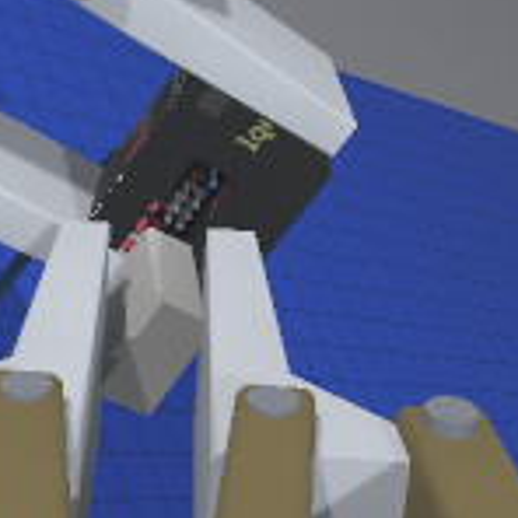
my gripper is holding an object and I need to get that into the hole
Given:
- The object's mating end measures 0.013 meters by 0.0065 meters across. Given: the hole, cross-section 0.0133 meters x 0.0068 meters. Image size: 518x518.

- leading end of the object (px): [142, 274]
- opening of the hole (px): [189, 206]
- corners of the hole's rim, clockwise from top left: [196, 156], [238, 183], [182, 255], [142, 229]
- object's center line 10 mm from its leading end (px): [150, 323]
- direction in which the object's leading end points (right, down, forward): [-0.07, -0.50, 0.86]
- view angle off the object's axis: 35 degrees
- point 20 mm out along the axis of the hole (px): [181, 275]
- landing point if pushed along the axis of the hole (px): [156, 199]
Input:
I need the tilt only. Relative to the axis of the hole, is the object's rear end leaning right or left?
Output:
right
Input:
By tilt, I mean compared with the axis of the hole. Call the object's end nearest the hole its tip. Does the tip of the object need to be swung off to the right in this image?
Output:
Yes.
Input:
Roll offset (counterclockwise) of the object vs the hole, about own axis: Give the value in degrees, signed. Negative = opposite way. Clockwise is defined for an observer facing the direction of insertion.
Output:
2
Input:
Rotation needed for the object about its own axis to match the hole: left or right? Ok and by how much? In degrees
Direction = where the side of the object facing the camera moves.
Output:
2 degrees right
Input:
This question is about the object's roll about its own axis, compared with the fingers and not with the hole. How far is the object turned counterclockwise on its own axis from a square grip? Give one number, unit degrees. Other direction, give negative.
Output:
-29
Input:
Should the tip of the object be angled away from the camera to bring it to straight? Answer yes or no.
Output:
yes
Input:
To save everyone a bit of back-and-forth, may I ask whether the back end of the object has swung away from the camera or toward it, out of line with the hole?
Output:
Away
